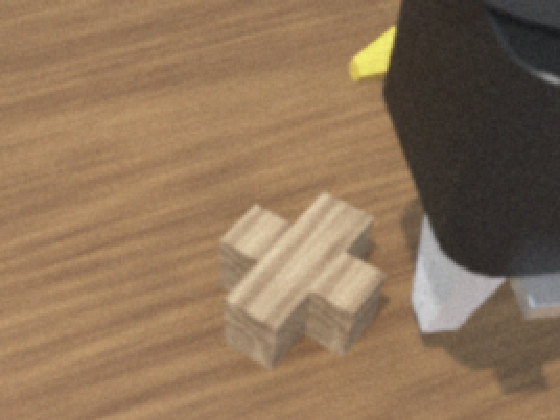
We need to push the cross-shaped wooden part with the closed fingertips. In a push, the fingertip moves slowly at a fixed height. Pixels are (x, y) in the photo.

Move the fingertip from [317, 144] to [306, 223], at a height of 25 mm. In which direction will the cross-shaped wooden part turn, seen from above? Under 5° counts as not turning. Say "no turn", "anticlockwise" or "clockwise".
clockwise
